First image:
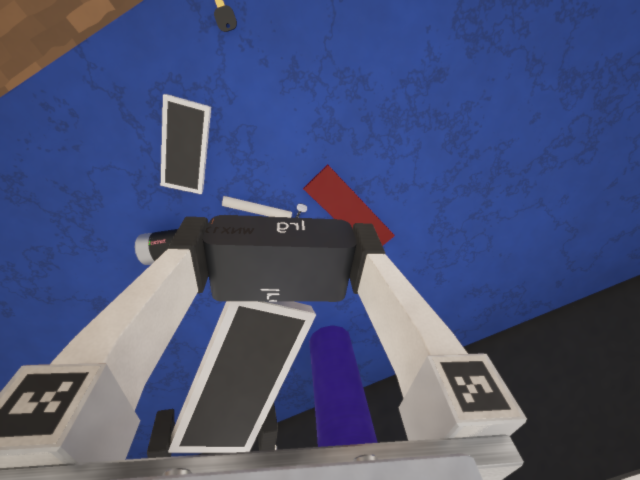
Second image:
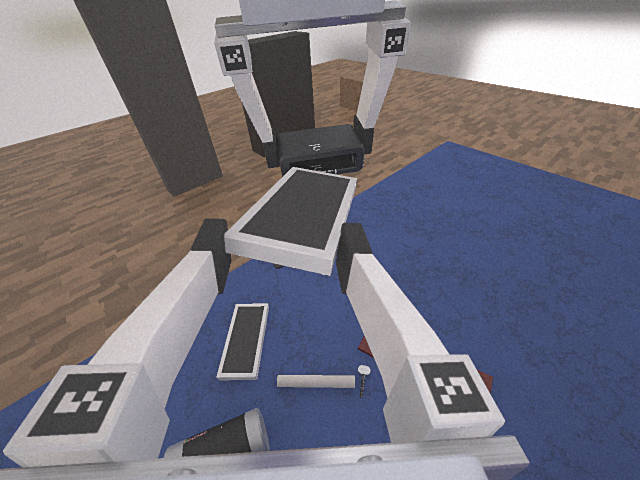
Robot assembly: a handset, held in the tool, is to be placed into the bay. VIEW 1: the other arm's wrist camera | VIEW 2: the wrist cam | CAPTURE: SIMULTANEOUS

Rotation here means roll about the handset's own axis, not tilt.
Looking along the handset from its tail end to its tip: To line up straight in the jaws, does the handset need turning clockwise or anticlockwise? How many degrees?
2° anticlockwise

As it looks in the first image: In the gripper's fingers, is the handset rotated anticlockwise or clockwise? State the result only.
Anticlockwise
